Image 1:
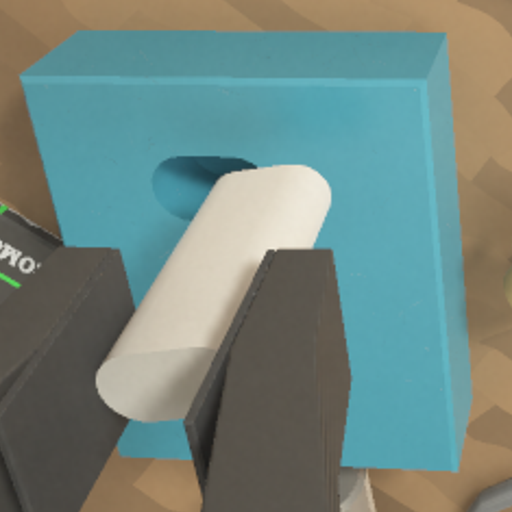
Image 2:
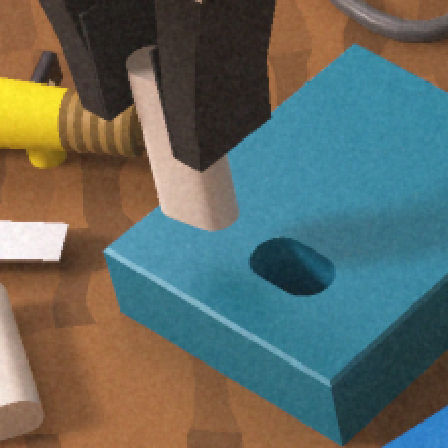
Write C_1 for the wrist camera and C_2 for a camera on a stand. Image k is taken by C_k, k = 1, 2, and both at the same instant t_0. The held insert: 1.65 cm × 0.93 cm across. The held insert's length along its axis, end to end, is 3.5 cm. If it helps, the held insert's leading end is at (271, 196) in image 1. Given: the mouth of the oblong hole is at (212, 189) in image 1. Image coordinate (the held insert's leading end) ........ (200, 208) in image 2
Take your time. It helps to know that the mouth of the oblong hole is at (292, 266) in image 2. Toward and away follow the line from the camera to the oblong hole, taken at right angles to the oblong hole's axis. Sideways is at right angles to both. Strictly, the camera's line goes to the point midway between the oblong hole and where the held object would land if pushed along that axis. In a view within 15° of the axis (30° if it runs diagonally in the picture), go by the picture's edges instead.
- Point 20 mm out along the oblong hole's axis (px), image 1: (155, 268)
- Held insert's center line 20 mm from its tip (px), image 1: (221, 293)
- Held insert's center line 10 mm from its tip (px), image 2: (191, 169)
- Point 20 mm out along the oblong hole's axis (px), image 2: (277, 193)
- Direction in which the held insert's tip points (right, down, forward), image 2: [0.03, 0.63, 0.78]
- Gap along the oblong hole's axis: 13.4 mm
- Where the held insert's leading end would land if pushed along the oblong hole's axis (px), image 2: (211, 256)
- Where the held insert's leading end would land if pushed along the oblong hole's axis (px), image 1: (301, 148)
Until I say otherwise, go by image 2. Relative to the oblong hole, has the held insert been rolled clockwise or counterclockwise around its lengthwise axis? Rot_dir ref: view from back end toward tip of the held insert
Counterclockwise
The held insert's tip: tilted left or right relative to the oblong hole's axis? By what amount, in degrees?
1° left
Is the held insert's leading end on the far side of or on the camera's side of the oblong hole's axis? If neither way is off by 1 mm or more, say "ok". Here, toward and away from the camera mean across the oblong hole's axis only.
Far side
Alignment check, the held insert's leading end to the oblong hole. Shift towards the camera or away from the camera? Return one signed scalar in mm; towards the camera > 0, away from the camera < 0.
7.1
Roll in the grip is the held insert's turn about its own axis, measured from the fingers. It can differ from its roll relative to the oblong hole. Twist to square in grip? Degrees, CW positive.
+9°
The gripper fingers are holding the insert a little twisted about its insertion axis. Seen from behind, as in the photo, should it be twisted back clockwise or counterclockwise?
Clockwise
